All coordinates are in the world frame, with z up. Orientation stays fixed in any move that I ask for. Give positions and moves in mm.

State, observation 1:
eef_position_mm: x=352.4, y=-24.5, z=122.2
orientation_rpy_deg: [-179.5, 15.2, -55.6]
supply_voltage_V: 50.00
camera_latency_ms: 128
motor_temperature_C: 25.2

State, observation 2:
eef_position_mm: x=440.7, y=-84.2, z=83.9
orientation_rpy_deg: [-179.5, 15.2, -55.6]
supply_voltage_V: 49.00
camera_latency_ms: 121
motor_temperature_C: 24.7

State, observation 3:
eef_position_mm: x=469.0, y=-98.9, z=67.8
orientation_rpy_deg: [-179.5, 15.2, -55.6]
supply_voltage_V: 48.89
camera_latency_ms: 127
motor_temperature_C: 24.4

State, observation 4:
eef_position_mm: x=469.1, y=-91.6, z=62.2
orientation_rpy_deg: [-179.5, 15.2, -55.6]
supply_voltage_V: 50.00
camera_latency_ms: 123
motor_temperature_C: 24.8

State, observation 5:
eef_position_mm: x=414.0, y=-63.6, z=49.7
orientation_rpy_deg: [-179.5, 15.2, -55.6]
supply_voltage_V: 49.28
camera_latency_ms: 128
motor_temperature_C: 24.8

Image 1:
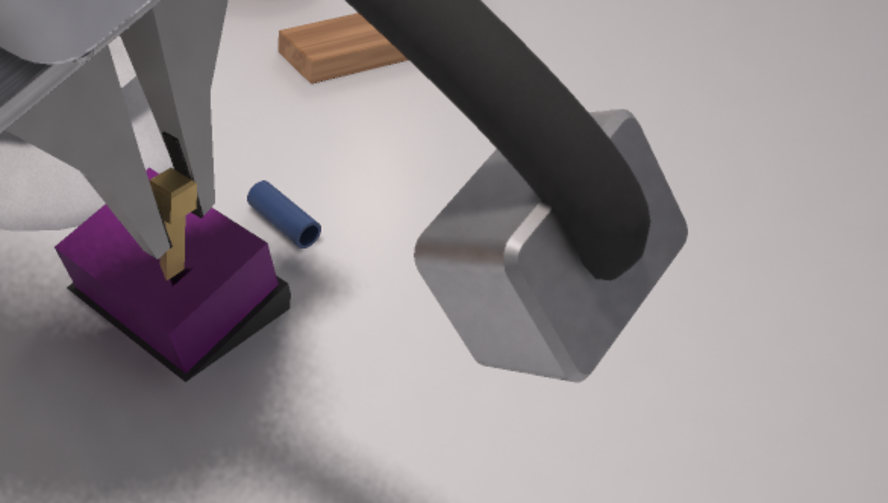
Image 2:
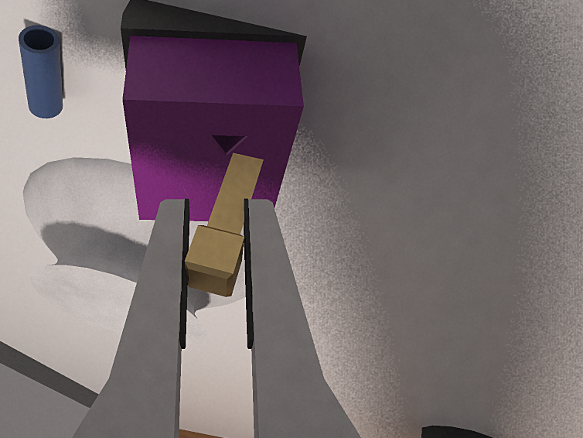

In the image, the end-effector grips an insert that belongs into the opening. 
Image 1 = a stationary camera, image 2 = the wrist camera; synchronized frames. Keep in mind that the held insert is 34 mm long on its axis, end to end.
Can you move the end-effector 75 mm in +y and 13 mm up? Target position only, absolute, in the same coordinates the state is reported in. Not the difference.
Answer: x=414.0, y=11.4, z=62.7

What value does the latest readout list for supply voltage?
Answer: 49.28 V
